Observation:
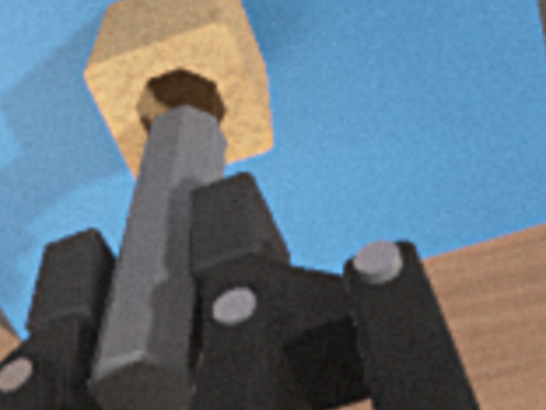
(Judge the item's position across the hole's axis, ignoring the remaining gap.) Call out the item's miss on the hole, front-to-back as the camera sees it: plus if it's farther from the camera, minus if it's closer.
+3.4 mm
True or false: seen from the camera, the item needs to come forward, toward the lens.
True
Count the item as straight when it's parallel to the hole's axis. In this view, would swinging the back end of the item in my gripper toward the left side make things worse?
Yes
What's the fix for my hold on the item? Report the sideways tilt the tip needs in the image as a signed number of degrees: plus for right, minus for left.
-2°
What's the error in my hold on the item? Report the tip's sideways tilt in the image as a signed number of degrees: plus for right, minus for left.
2°
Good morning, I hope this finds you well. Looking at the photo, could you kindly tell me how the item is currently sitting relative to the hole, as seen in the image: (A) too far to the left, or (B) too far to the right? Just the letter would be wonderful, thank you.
B
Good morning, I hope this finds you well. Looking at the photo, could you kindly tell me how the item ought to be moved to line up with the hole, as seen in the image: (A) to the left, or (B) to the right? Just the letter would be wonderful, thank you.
A
